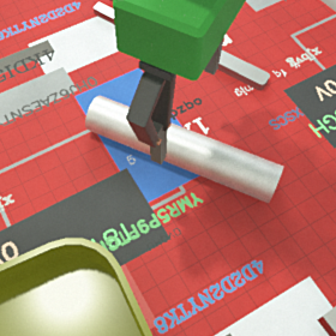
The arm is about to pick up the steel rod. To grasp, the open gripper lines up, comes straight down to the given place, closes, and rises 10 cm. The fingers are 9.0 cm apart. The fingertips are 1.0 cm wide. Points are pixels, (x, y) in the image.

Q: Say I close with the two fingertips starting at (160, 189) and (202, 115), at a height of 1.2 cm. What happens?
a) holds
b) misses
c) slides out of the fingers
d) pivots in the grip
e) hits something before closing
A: a
